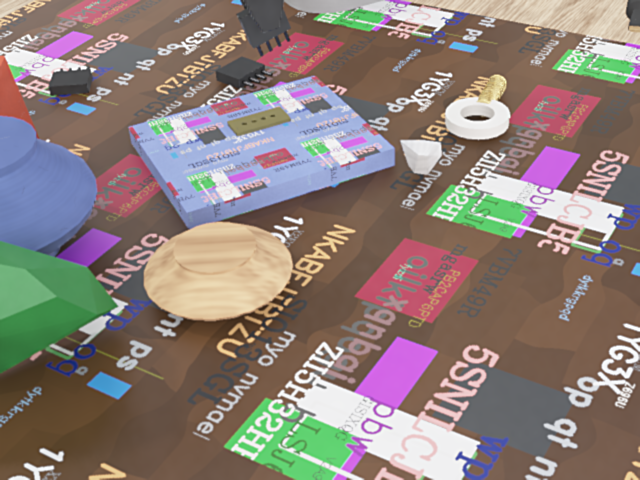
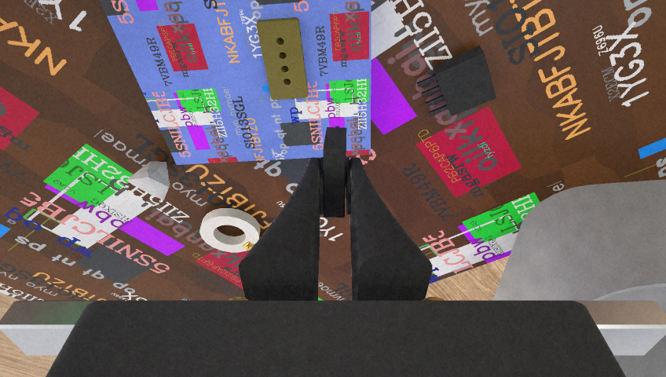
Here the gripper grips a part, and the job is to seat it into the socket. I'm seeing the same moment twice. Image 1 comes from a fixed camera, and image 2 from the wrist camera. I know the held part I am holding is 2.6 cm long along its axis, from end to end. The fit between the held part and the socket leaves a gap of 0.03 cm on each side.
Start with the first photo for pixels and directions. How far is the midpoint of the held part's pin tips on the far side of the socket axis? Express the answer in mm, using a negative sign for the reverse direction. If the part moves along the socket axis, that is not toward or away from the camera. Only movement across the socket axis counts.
+23
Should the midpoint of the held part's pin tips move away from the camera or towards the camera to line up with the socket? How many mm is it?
Towards, 23 mm
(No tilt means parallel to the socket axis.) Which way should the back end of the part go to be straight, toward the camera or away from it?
Away from the camera, by 8°.
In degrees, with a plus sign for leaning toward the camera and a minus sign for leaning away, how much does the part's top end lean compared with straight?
+8°
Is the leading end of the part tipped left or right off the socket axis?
Right
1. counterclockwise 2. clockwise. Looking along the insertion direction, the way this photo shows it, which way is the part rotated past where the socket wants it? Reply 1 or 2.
2
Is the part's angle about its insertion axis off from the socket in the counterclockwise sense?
No.
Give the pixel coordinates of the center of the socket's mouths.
(258, 119)
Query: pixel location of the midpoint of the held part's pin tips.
(275, 48)
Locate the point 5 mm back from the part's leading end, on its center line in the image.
(272, 40)
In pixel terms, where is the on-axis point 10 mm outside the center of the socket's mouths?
(256, 101)
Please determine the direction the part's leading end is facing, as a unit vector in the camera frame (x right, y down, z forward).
[0.31, 0.66, 0.68]
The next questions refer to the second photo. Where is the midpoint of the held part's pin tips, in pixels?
(337, 150)
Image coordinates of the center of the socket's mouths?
(283, 62)
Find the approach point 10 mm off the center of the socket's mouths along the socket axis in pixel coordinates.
(281, 77)
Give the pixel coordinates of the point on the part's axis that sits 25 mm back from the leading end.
(334, 184)
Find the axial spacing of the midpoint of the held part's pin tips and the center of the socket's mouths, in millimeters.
27 mm
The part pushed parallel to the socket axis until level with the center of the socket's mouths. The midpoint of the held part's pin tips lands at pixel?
(336, 106)
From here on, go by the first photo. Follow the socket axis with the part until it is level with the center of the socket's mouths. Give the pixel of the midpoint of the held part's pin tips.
(279, 95)
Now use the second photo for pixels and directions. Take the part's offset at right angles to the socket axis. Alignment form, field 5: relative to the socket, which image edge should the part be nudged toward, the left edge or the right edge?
Left edge
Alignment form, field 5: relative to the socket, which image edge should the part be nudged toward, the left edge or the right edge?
Left edge
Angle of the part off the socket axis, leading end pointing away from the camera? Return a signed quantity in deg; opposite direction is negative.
+17
